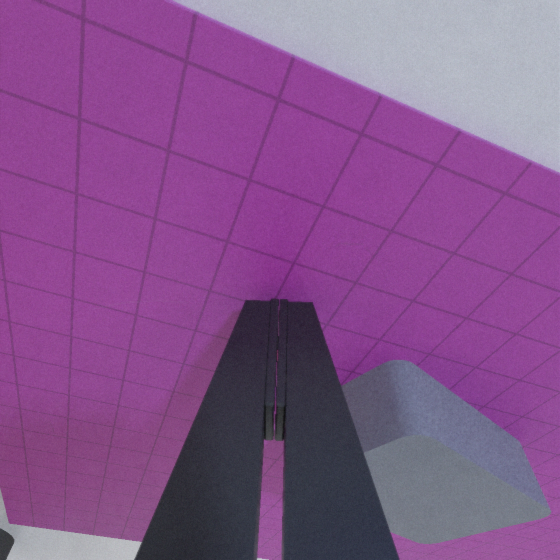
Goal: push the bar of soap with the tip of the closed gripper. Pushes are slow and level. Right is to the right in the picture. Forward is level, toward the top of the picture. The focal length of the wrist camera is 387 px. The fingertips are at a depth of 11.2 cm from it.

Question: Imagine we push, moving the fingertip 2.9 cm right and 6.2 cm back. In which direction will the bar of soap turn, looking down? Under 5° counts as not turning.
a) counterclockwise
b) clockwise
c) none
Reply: a

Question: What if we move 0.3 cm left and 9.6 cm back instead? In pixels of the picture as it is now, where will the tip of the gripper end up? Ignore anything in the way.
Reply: [273, 464]

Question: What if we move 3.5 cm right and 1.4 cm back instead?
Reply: [389, 351]

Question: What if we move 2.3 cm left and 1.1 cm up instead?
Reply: [193, 345]
